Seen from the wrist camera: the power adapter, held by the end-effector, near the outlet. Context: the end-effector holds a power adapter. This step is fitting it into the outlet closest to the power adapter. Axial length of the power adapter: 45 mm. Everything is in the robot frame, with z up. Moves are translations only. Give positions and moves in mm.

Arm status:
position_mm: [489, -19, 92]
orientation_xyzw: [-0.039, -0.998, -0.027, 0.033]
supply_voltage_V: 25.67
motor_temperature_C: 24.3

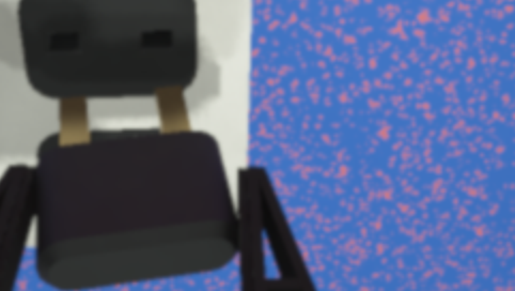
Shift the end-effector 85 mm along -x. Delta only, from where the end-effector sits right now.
[-85, 0, 0]
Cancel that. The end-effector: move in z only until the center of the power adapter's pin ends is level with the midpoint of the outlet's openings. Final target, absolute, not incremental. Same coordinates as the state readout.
[489, -19, 84]
